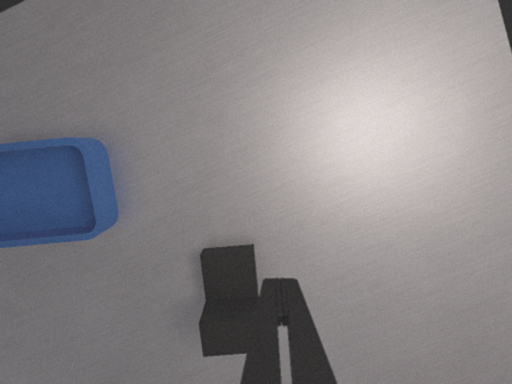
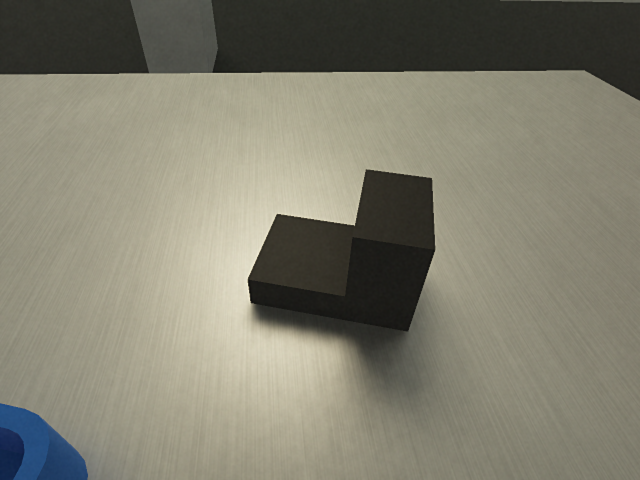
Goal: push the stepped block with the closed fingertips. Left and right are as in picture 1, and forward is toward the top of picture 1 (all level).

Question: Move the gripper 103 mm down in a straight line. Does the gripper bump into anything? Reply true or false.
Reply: false
